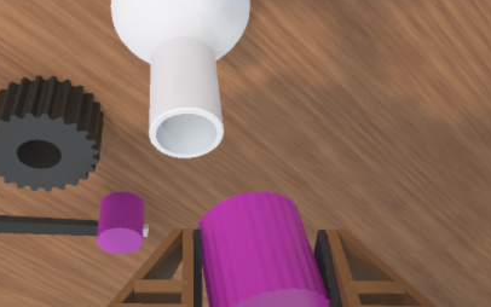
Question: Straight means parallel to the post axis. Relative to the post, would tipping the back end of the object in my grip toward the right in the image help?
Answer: No
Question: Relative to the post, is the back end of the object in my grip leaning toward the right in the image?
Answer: Yes
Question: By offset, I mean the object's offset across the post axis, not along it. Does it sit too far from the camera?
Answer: Yes.
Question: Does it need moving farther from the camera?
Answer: No.
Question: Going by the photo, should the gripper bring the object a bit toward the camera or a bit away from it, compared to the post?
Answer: A bit toward the camera, 9.1 mm.
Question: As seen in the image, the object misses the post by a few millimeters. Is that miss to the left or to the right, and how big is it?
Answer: To the right, 8.8 mm
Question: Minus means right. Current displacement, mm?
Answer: -8.8 mm
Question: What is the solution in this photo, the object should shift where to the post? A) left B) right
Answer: A
